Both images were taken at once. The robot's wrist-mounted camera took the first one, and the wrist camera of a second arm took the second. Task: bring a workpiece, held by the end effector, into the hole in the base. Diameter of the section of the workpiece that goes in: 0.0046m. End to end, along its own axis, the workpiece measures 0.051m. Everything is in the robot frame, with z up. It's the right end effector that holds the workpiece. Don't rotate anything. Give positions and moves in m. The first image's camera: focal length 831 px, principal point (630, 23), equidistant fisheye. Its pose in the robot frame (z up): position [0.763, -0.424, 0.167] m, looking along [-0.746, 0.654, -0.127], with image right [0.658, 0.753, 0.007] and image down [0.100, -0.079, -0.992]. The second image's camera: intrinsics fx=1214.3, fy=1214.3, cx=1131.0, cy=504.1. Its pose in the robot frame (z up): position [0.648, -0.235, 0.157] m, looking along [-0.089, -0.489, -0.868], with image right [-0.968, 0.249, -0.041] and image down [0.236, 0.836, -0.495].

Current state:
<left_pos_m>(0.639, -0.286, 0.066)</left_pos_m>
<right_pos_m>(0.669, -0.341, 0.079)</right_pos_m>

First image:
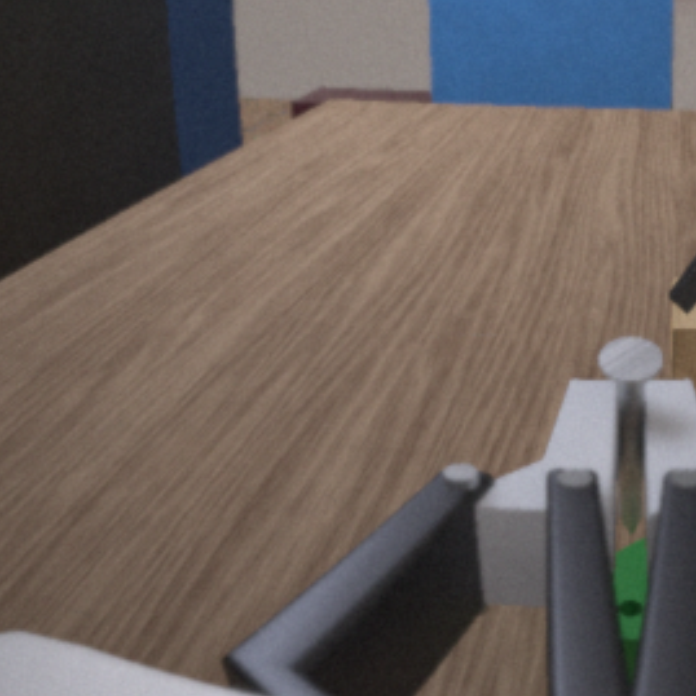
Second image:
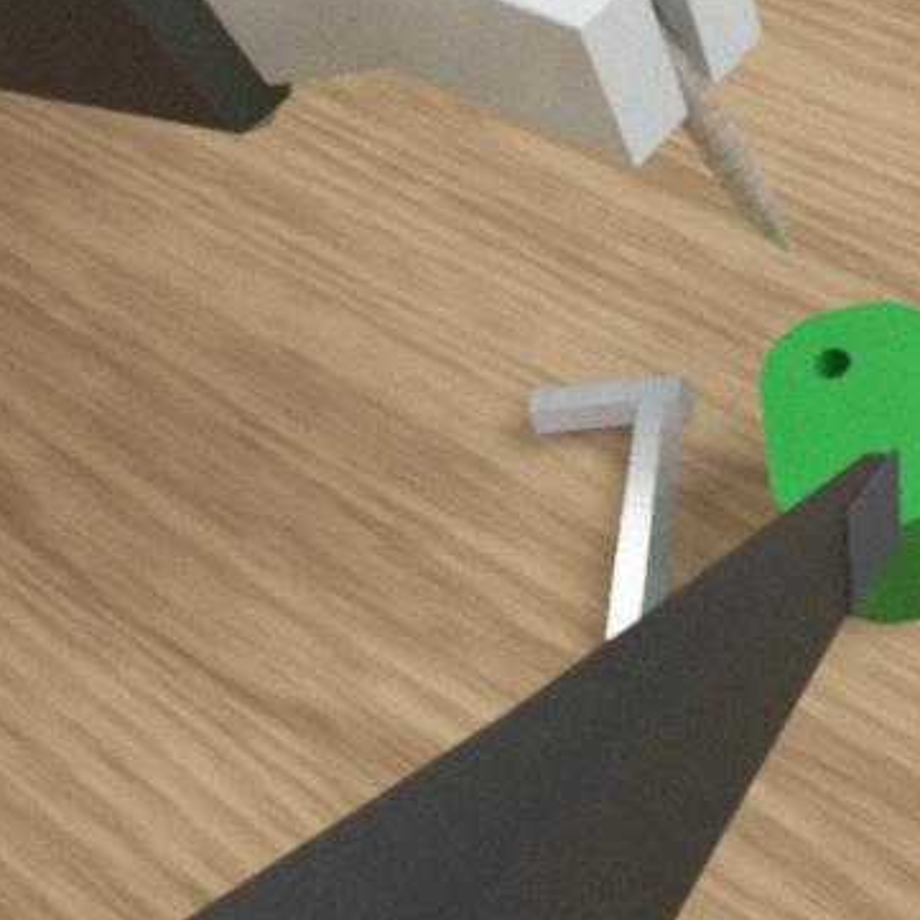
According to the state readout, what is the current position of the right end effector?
(0.669, -0.341, 0.079)
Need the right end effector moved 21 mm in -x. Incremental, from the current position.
(-0.021, 0.000, 0.000)
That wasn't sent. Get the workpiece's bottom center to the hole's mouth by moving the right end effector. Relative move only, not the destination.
(0.000, 0.000, -0.022)
